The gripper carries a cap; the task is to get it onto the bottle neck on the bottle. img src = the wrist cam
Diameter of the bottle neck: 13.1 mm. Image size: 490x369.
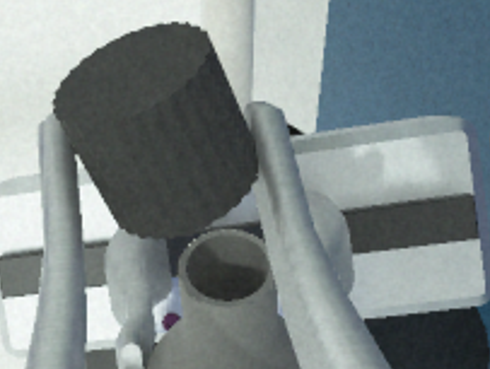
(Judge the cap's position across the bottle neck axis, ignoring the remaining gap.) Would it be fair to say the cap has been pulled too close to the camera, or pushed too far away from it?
pulled
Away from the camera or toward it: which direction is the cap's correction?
Away from the camera.
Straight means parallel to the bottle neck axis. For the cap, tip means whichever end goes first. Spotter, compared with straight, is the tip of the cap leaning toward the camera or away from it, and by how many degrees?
Toward the camera, 11°
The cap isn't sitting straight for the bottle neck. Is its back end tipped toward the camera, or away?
Away
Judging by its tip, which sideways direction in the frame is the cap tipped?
Right
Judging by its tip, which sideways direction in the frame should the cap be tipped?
Left
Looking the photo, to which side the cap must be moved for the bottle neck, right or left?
Right
